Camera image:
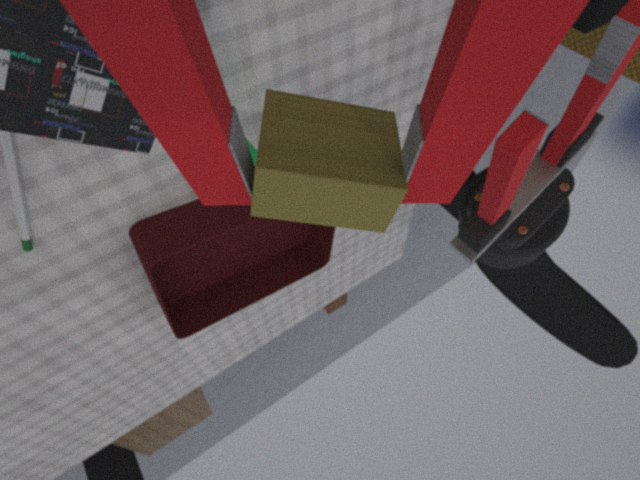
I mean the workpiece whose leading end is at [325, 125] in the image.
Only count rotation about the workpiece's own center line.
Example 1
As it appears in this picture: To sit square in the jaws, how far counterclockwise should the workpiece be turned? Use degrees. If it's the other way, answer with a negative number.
+12.5
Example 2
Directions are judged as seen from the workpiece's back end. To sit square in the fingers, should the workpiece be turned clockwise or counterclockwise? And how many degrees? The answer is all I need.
counterclockwise, 12.5°
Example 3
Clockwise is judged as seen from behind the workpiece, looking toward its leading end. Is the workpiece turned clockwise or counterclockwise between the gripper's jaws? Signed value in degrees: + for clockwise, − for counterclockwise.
+12.5
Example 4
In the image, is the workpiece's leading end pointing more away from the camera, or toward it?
away
